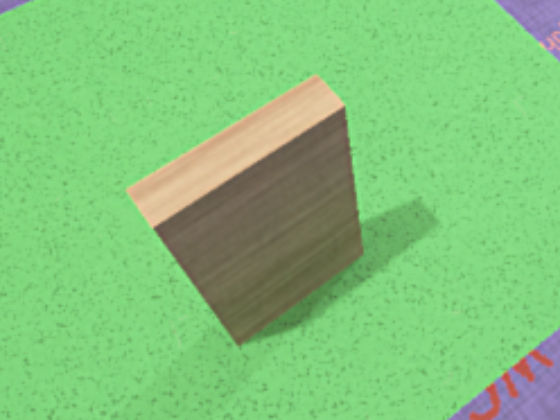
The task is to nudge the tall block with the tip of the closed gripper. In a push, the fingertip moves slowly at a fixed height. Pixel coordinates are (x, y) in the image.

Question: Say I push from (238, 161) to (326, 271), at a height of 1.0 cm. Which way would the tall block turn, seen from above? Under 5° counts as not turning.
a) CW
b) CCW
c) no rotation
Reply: a
